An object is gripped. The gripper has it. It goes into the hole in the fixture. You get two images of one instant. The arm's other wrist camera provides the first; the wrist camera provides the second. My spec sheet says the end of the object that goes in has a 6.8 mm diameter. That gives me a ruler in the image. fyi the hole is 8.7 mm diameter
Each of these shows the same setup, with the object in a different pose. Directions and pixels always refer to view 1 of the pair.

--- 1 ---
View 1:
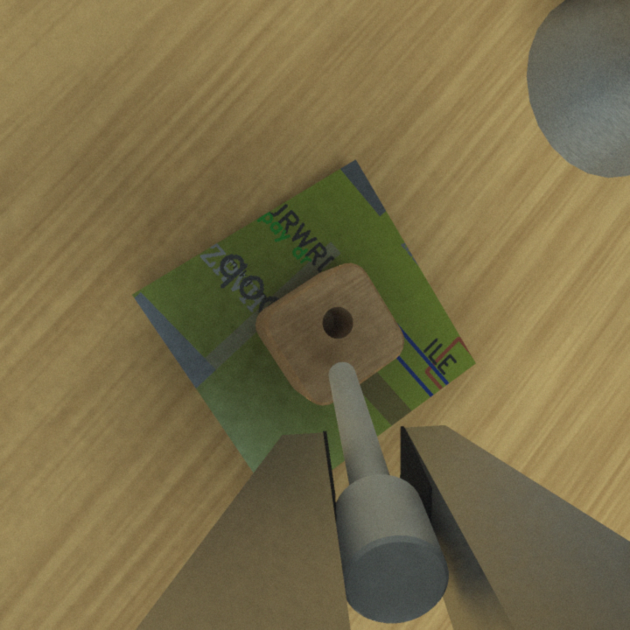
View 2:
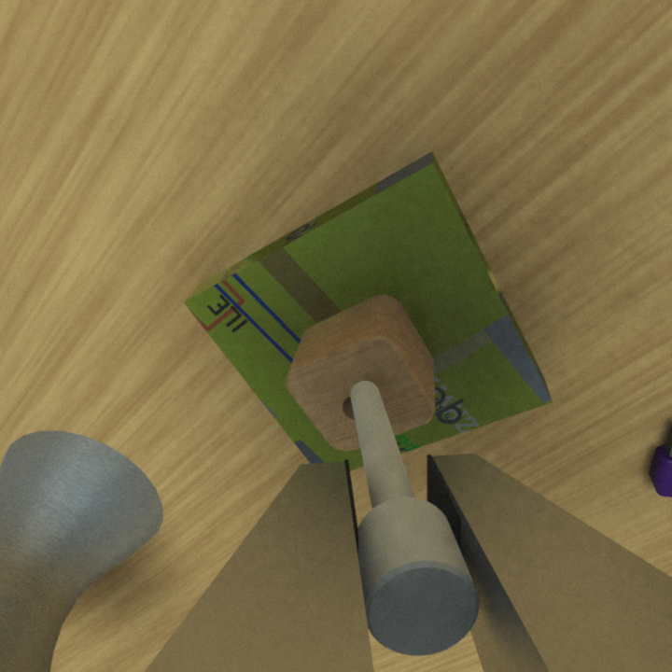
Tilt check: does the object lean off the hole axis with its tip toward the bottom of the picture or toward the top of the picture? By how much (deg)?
17 degrees up

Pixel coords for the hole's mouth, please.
(337, 322)

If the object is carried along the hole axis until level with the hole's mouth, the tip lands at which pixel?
(330, 370)

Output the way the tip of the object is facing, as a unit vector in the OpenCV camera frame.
[-0.04, -0.28, 0.96]

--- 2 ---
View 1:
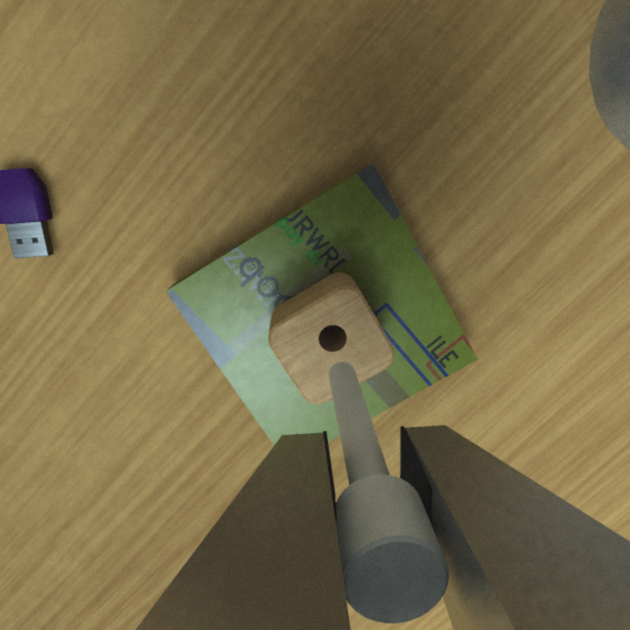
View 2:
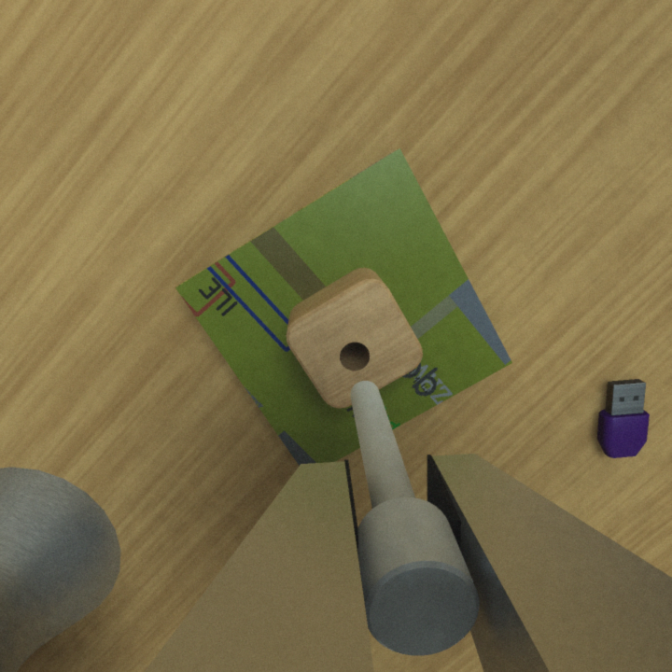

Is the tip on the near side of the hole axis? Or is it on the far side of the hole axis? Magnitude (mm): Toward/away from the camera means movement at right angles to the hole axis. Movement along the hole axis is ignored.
0.0 mm

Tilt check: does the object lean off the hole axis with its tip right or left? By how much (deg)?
0 degrees

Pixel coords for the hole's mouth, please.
(332, 338)

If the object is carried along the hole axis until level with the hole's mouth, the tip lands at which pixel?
(332, 338)

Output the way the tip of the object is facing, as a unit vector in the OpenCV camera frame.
[-0.04, -0.28, 0.96]

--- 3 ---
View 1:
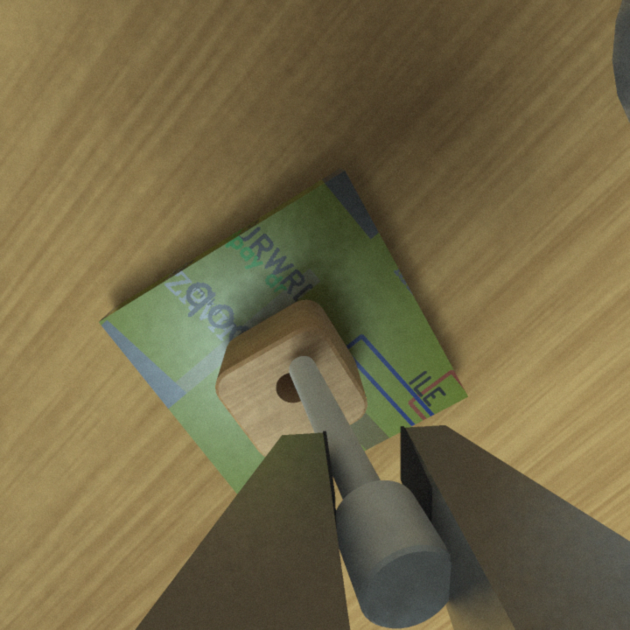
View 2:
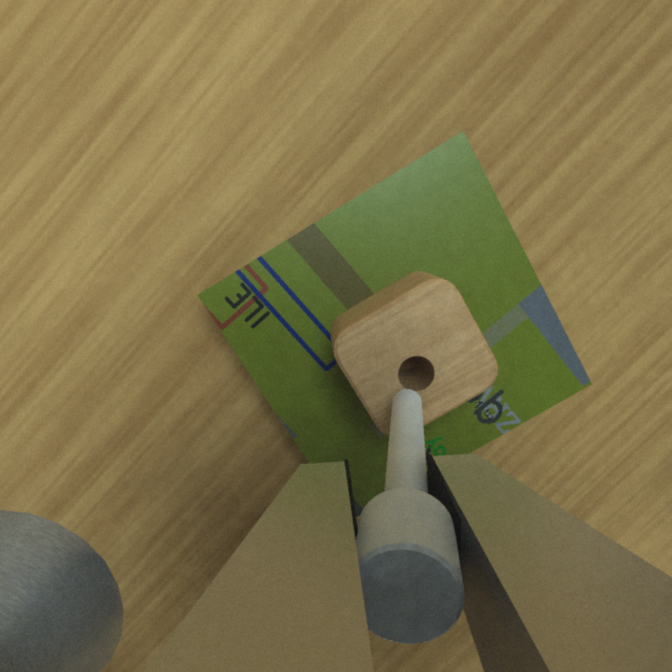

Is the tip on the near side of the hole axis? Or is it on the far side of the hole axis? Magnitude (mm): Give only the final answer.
6.4 mm to the near side

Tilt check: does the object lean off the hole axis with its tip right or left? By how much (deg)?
10 degrees left

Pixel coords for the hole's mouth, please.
(292, 387)

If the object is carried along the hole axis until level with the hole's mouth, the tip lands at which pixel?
(302, 364)

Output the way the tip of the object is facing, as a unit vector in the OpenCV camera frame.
[-0.22, -0.32, 0.92]

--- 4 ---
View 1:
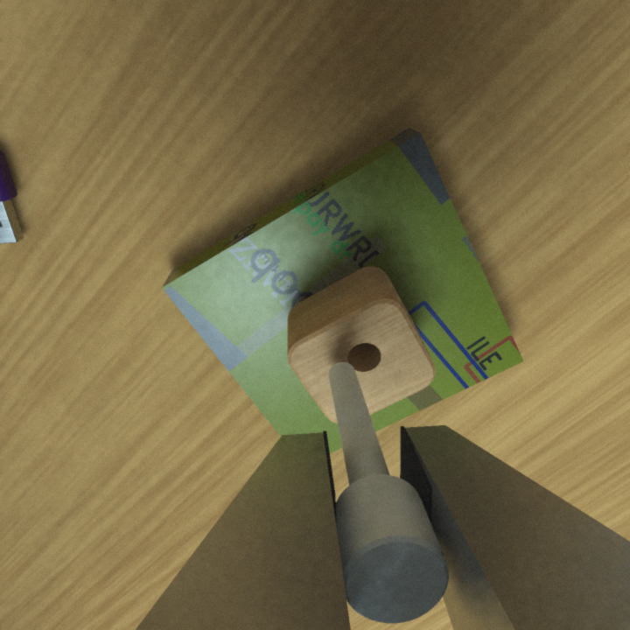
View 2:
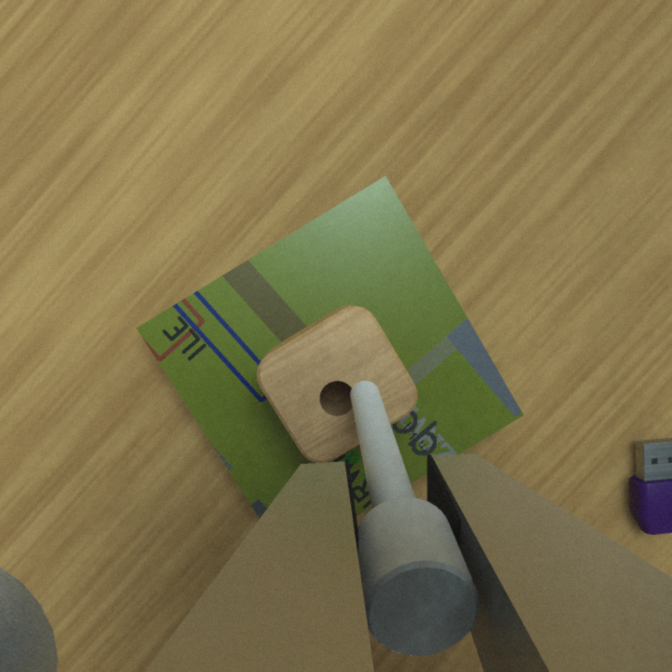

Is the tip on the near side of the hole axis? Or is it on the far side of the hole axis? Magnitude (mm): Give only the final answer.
0.4 mm to the far side

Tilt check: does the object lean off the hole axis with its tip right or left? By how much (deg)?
2 degrees left

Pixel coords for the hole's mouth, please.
(364, 357)

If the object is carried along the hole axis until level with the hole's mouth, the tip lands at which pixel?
(340, 364)

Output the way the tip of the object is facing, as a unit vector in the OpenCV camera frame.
[-0.04, -0.28, 0.96]

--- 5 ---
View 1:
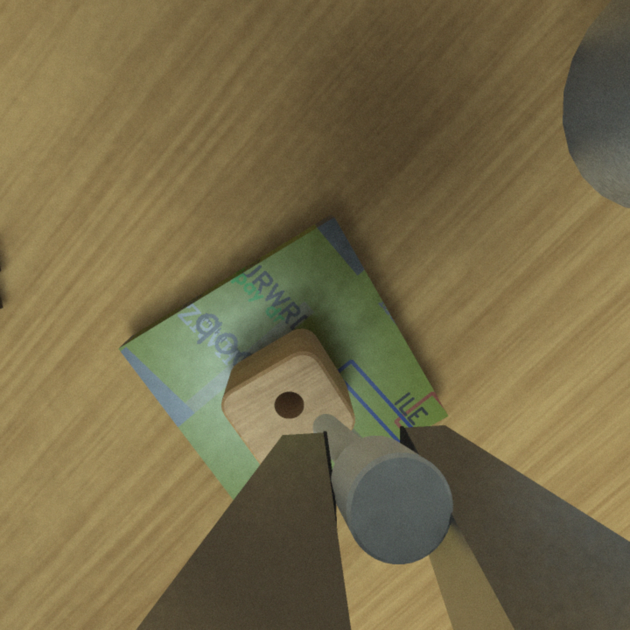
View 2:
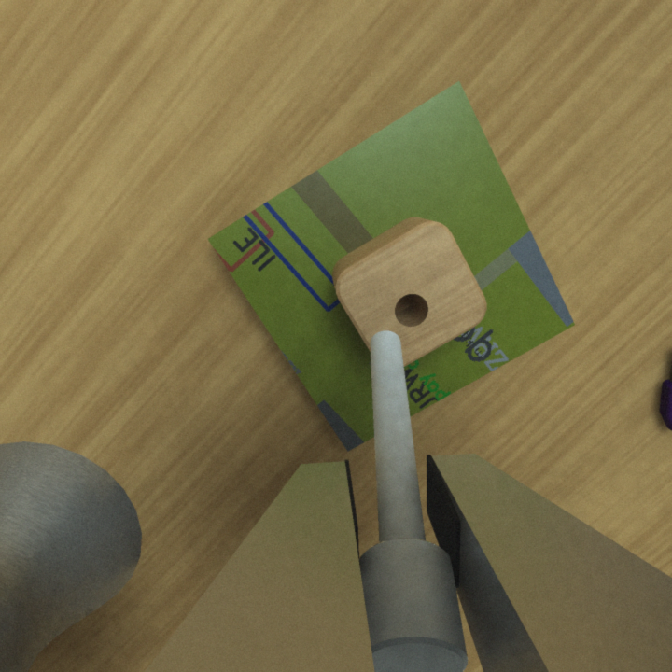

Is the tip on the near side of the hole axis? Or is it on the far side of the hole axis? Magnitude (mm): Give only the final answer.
2.5 mm to the near side

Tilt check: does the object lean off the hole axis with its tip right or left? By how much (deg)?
5 degrees left

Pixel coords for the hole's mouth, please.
(289, 405)

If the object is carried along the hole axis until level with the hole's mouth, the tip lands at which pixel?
(321, 395)

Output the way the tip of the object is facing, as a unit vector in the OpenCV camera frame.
[-0.11, 0.07, 0.99]
